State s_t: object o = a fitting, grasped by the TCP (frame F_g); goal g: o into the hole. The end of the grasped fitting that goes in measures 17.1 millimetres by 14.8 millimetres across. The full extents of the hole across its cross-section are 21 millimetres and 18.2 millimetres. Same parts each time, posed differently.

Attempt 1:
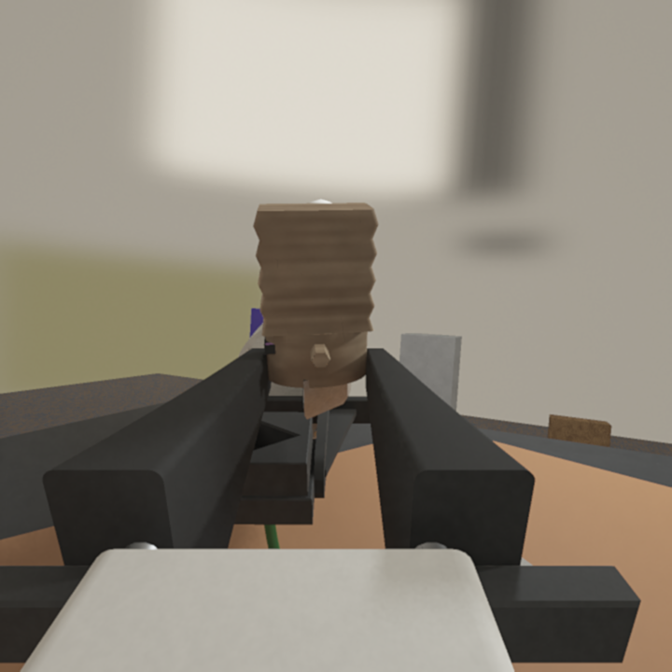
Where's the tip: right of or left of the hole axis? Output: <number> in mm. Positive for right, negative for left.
19.5
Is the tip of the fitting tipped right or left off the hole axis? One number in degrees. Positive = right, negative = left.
1
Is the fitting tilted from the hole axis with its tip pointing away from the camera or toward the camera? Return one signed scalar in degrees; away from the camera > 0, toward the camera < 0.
3
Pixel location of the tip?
[318, 405]
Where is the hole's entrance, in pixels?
[261, 434]
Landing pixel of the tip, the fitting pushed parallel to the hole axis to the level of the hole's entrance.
[318, 433]

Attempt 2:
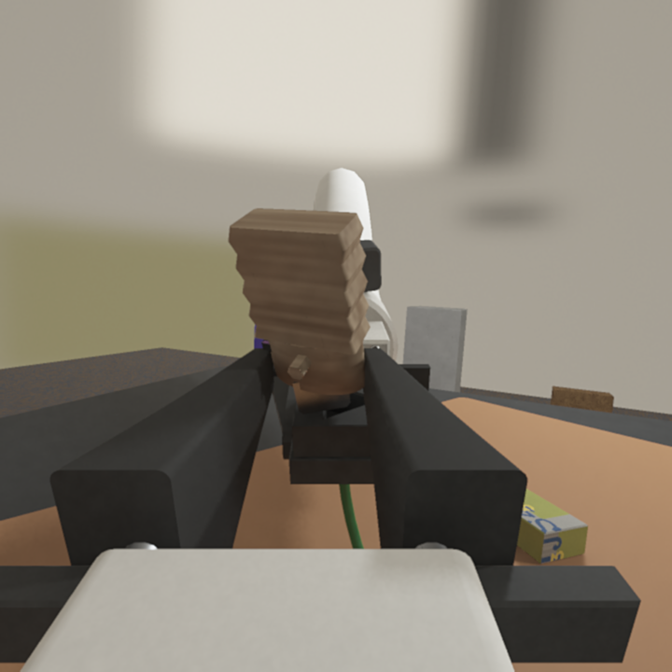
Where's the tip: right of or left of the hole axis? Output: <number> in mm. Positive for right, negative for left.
-6.5
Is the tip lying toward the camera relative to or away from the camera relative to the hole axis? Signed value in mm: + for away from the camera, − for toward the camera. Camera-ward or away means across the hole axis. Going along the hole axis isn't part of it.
-3.9
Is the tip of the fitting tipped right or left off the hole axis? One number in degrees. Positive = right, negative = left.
6
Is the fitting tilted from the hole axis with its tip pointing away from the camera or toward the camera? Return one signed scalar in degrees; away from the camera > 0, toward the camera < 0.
11
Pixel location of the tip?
[323, 401]
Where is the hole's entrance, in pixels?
[342, 399]
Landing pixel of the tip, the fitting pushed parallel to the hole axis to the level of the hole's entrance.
[323, 406]

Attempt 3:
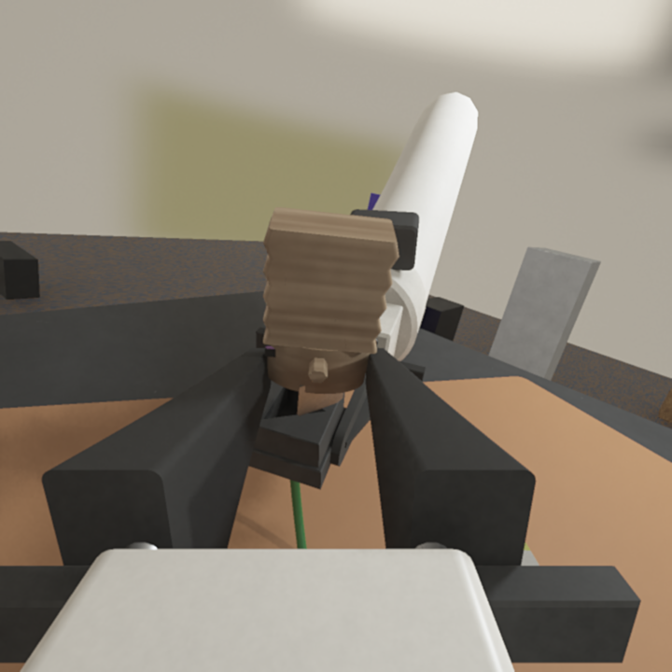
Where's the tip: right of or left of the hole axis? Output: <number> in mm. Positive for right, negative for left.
7.8
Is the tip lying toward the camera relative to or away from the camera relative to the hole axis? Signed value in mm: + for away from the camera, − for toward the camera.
-8.0
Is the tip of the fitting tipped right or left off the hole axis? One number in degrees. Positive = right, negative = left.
-4
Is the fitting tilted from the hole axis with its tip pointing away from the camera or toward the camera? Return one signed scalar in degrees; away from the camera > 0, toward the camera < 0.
1
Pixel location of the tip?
[313, 400]
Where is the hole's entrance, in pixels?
[291, 401]
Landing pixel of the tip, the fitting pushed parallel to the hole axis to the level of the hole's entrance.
[312, 417]

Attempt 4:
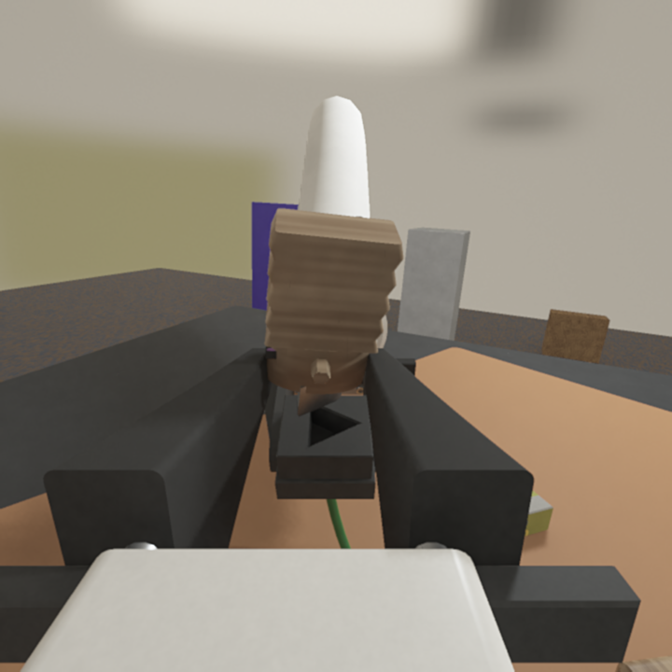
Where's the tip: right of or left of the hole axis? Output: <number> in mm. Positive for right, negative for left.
-4.7
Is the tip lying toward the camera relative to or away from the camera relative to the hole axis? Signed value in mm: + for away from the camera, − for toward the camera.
-2.0
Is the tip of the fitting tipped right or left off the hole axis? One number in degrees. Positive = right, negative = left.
-8
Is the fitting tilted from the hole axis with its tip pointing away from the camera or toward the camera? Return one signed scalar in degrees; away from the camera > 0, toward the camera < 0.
3
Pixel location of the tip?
[311, 400]
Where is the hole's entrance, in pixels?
[325, 423]
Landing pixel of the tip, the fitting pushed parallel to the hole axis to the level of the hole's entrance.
[312, 427]

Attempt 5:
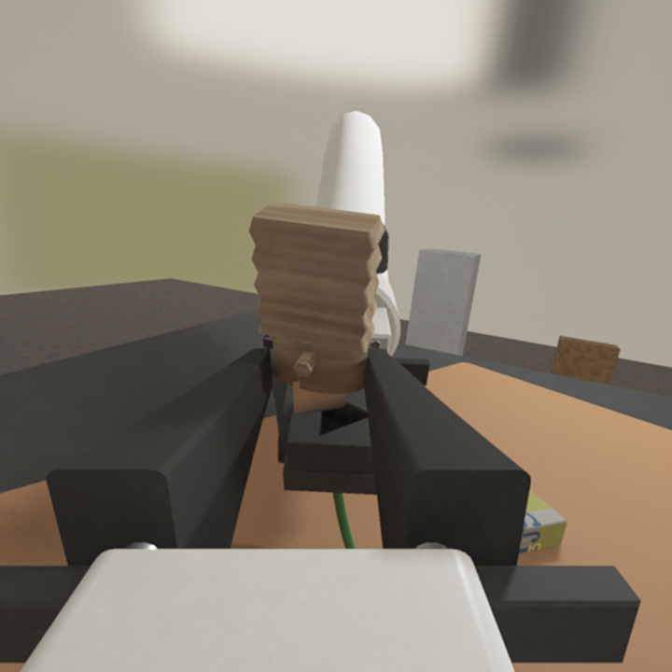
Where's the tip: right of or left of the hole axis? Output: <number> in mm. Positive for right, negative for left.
-7.2
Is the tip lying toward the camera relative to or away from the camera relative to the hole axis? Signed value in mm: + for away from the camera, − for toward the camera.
-3.4
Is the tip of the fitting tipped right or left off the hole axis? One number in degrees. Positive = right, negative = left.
0
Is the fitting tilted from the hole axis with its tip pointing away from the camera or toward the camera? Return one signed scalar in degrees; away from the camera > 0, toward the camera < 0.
0
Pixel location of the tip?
[317, 402]
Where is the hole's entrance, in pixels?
[337, 413]
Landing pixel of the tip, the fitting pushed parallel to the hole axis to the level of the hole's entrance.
[317, 419]

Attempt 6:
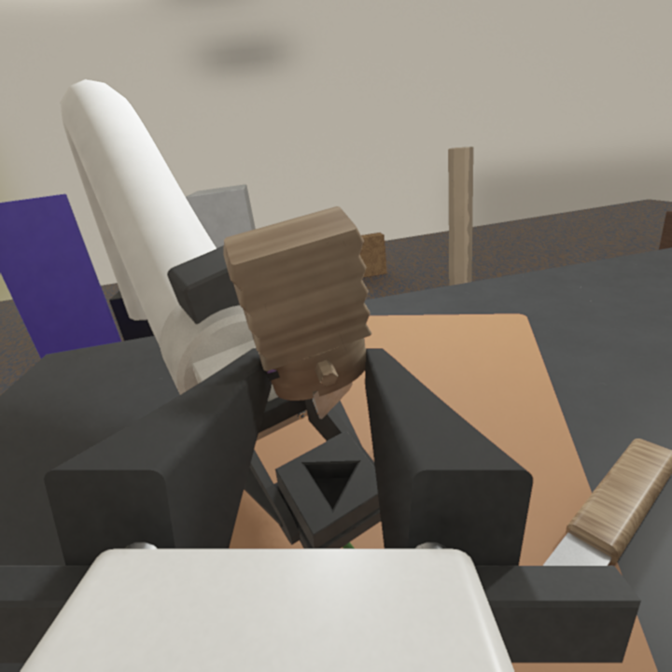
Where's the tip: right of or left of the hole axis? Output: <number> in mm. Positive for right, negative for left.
-1.7
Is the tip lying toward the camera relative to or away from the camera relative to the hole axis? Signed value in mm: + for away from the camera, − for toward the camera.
11.6
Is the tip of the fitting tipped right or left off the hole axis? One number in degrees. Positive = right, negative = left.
8
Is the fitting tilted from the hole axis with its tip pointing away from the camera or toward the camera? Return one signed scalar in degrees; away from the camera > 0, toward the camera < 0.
1
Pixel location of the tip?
[326, 398]
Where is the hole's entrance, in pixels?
[331, 477]
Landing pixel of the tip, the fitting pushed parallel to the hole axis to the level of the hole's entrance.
[327, 450]

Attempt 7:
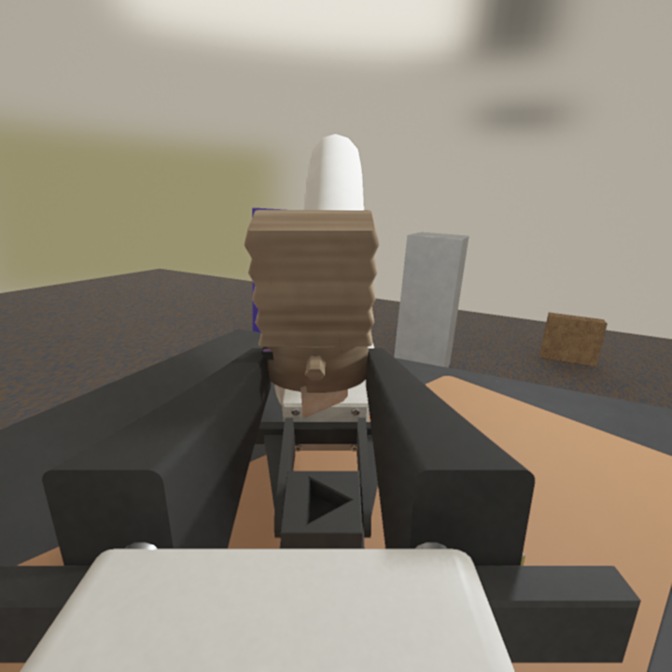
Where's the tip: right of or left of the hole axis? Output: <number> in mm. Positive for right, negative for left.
0.0
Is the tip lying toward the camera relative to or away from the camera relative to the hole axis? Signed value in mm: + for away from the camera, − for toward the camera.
0.0
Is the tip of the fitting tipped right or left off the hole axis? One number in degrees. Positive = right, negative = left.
0
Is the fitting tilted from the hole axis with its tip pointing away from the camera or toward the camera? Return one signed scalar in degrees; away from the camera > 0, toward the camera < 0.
0
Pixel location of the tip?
[318, 401]
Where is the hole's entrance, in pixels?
[322, 499]
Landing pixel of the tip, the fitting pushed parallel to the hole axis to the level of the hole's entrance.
[322, 499]

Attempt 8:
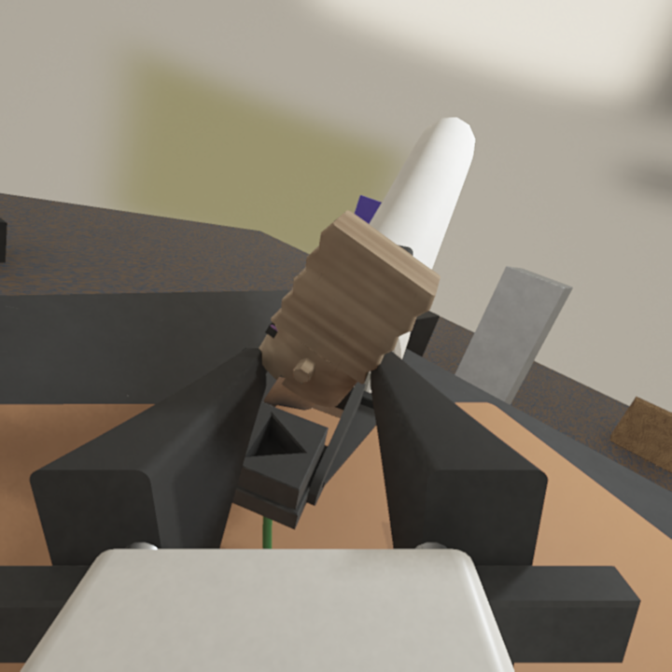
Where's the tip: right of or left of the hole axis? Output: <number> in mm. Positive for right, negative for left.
1.9
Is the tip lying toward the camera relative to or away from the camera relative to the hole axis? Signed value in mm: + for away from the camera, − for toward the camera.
2.1
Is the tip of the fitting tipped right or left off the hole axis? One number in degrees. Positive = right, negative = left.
-20
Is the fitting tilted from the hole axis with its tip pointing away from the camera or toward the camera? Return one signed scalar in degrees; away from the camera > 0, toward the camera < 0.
3
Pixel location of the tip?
[284, 396]
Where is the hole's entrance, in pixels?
[273, 439]
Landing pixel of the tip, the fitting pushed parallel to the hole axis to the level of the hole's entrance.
[279, 435]
